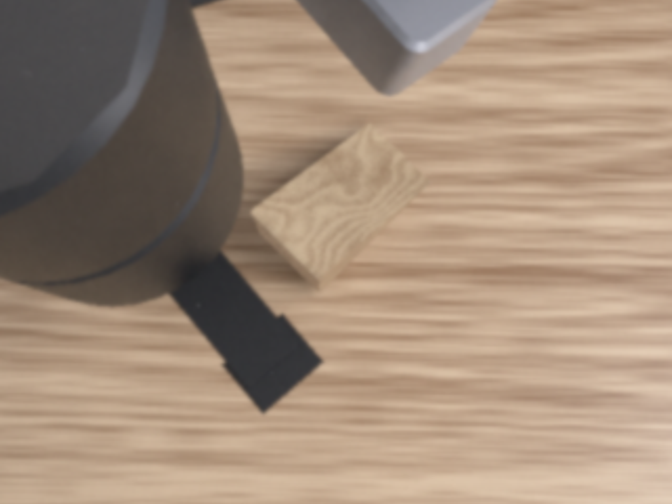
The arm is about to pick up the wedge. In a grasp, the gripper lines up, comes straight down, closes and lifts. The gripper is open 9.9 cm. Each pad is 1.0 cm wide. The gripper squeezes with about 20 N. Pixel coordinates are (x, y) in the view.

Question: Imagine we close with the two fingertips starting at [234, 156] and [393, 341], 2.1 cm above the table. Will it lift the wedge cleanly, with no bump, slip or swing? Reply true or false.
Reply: true
